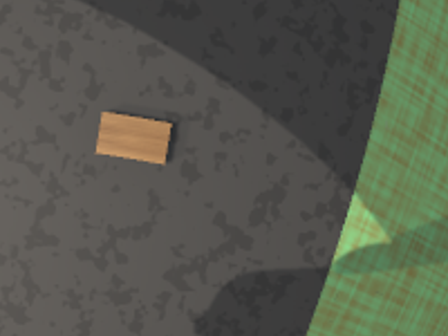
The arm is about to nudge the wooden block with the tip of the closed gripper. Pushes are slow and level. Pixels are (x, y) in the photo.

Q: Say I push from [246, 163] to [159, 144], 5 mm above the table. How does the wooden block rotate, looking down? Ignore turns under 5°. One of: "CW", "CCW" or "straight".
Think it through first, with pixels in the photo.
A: In the photo, it goes mostly left.
The center of mass is at [132, 138].
The push's line passes through the center of mass.
Pushing left, through the center of mass, slides it with almost no turn.
Answer: straight
